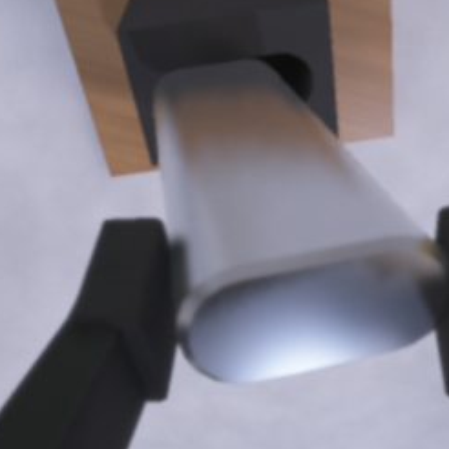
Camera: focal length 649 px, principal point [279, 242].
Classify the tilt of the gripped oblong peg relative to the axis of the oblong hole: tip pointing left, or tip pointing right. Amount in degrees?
7° left
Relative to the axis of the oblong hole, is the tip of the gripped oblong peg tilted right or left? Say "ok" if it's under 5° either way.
Left
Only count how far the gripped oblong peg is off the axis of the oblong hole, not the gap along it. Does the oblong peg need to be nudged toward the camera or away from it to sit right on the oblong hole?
Away from it
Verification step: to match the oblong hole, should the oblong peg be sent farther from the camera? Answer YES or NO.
YES
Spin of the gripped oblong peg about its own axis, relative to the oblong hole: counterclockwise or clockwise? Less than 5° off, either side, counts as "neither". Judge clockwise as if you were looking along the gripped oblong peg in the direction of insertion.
neither
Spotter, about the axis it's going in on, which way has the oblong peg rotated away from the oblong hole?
Clockwise
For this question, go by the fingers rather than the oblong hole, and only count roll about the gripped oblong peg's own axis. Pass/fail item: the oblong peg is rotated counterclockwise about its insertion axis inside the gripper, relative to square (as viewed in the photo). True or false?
True
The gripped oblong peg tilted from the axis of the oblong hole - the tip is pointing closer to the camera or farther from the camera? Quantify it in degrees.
10° farther
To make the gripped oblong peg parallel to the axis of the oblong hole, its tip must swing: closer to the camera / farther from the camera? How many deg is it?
10° closer
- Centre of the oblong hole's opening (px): [252, 88]
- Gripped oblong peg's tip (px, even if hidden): [216, 94]
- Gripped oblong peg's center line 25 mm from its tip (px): [228, 120]
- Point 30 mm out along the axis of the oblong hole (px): [257, 138]
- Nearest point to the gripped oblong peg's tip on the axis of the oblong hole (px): [253, 104]
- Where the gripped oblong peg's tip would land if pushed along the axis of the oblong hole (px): [216, 78]
